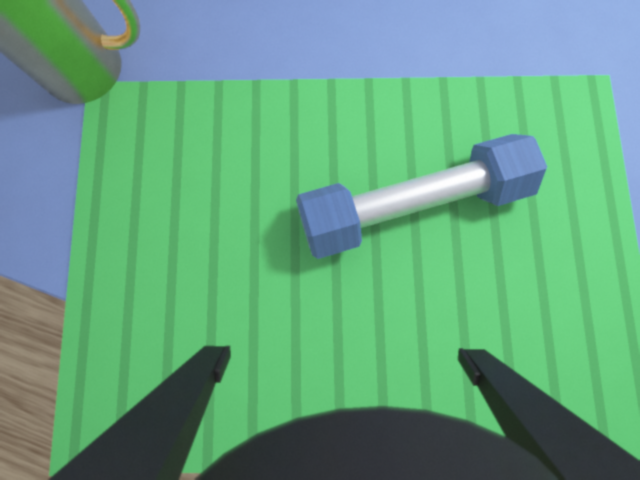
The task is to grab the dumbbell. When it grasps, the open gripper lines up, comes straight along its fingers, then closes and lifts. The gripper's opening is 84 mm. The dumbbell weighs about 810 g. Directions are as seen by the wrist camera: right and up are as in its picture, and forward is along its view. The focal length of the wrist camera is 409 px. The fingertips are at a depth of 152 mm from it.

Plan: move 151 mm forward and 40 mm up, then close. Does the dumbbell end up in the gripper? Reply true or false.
false

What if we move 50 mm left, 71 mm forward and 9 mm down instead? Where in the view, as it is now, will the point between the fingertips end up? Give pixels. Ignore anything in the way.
[243, 332]

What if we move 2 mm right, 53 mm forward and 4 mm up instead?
[342, 314]

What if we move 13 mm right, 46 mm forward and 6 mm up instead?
[365, 313]

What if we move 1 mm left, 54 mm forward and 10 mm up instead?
[335, 302]
